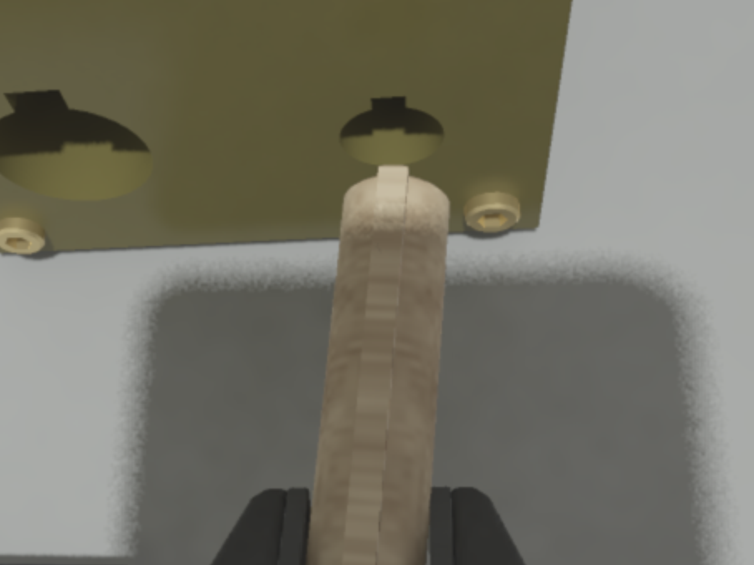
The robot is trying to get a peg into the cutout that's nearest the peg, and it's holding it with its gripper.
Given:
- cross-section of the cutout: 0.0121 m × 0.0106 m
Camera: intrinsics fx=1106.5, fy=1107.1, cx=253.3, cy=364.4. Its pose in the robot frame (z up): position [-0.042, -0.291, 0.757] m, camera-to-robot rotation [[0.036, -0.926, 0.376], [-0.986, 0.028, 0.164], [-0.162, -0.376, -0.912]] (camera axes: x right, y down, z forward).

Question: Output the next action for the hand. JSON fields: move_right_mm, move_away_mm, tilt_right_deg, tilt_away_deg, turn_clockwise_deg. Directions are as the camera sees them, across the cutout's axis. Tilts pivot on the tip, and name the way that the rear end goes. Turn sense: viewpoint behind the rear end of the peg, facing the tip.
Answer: {"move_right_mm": -0.4, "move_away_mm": 5.7, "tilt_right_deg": 5, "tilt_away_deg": 0, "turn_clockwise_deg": 0}
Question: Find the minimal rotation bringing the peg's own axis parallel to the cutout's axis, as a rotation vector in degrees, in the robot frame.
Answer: [0, 0, 5]
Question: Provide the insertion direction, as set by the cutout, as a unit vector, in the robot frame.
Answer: [1.00, 0.00, 0.00]
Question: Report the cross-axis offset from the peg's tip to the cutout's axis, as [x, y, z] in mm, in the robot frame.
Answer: [0.0, 0.6, -5.6]
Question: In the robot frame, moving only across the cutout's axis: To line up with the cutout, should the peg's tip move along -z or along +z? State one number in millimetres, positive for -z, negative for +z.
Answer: 5.6
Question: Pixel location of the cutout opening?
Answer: (391,137)
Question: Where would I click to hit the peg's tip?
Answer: (396,200)
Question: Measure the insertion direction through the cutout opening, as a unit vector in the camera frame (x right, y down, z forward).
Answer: [0.04, -0.93, 0.38]
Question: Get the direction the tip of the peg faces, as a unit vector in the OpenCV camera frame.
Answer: [0.12, -0.93, 0.36]
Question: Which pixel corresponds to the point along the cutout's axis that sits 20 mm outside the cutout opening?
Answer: (393,317)
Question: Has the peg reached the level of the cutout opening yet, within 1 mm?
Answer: no
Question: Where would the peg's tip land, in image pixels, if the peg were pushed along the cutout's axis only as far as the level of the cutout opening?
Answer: (395,104)
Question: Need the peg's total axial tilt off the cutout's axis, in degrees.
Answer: 5 degrees
